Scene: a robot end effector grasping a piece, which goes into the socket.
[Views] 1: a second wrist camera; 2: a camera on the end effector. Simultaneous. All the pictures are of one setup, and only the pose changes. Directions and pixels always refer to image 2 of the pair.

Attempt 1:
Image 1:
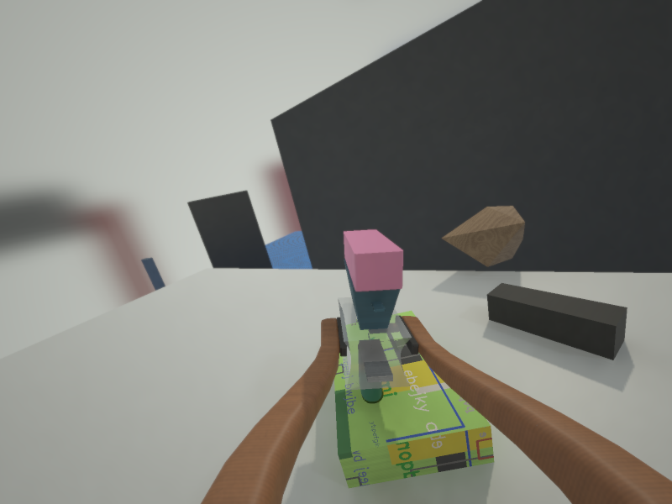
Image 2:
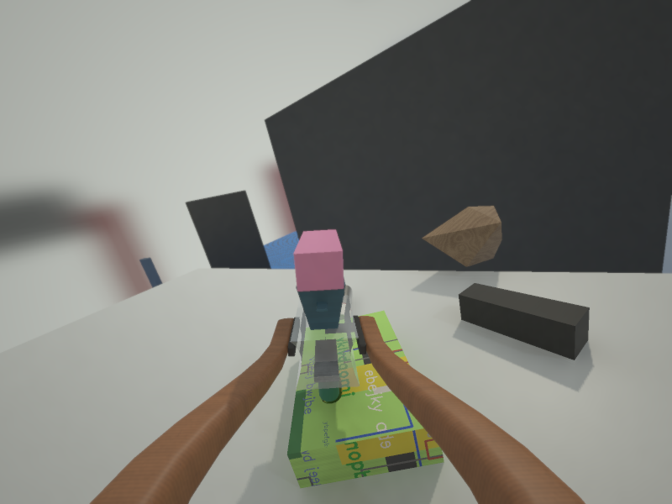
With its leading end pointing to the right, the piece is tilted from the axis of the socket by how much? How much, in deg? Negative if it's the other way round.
-11
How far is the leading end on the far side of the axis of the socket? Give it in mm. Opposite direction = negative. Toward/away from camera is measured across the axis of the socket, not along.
-1.6
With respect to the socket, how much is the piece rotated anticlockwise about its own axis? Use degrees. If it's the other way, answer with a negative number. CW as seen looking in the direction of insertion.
1
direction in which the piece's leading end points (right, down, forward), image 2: [0.06, 0.97, 0.25]
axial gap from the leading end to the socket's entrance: 2.0 mm

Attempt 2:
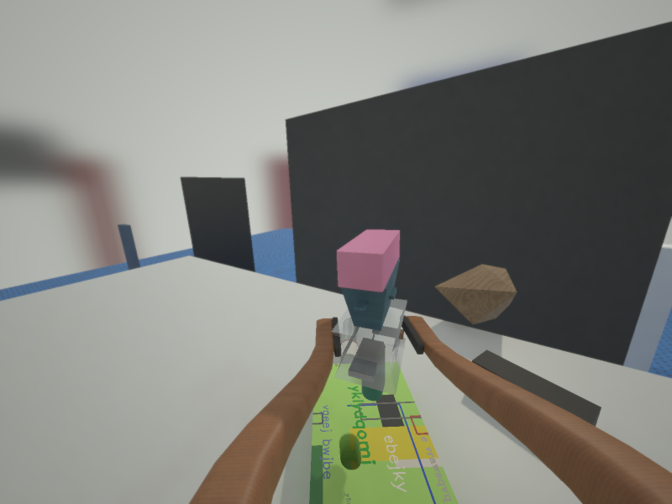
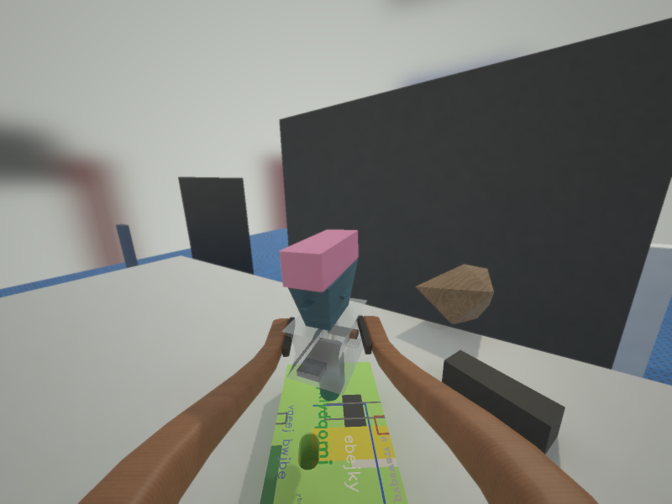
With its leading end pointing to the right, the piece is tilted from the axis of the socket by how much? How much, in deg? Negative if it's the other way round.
1
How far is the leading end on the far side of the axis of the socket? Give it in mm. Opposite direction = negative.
7.1
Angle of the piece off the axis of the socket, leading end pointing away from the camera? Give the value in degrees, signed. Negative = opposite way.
0
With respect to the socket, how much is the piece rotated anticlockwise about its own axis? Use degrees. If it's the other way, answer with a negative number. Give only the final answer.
-24
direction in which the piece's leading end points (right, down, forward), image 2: [0.05, 0.97, 0.25]
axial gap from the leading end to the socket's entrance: 25.6 mm

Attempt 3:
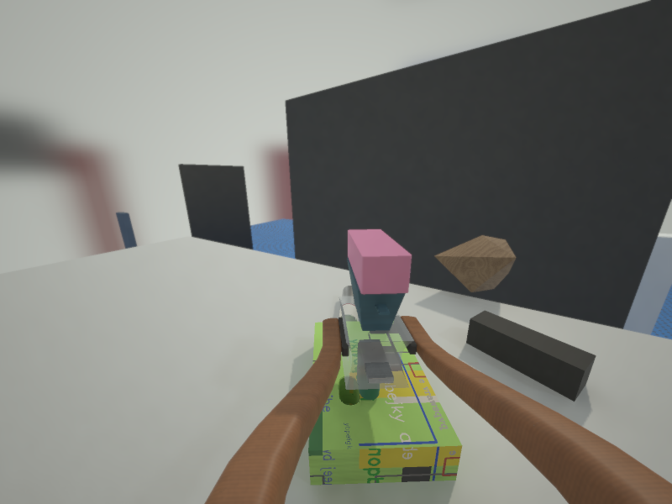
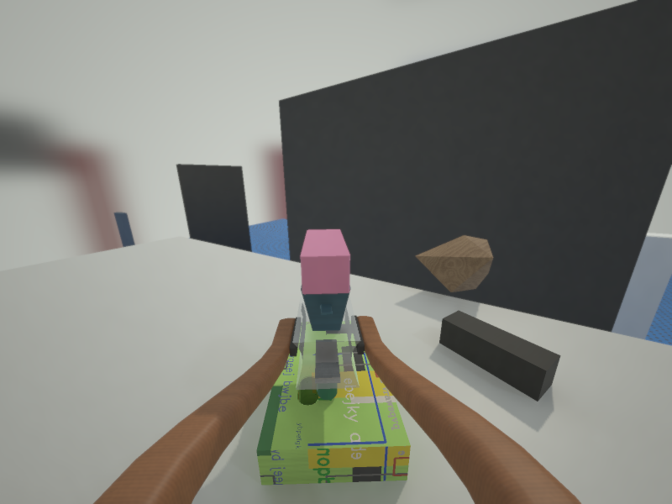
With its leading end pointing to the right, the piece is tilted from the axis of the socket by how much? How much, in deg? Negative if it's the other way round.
0
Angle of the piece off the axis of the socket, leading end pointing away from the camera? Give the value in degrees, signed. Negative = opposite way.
0
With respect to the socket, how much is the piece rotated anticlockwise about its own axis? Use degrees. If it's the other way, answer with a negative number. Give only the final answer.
0
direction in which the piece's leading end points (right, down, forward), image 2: [0.02, 0.96, 0.28]
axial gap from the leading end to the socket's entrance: 1.3 mm
